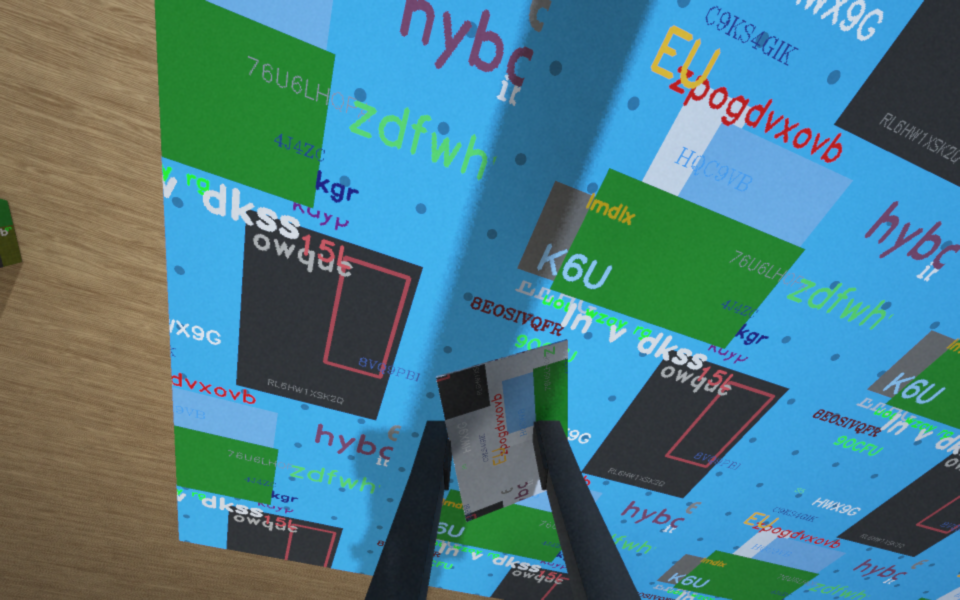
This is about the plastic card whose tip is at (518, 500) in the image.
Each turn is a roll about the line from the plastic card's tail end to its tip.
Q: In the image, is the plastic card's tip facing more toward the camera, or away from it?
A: Away
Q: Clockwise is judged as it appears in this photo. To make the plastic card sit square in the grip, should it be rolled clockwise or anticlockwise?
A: Clockwise
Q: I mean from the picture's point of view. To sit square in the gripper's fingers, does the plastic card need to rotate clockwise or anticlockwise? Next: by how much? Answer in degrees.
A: Clockwise, 17.6 degrees
